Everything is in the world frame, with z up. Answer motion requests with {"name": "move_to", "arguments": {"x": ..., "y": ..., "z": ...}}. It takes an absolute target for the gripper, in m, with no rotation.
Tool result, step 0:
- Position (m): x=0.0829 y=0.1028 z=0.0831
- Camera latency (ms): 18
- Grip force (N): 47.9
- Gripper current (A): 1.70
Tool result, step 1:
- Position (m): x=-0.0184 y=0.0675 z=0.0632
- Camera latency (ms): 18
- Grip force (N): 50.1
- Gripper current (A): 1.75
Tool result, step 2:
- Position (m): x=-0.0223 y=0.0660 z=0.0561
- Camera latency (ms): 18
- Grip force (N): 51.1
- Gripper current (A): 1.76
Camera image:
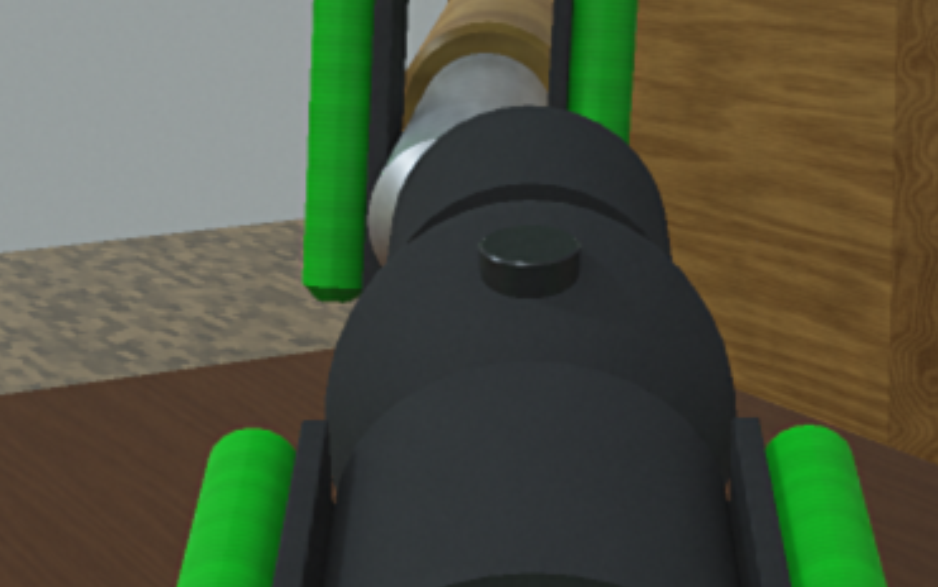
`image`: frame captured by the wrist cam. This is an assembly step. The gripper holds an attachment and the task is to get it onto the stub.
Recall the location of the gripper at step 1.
x=-0.0184 y=0.0675 z=0.0632

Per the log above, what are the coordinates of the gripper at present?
x=-0.0223 y=0.0660 z=0.0561
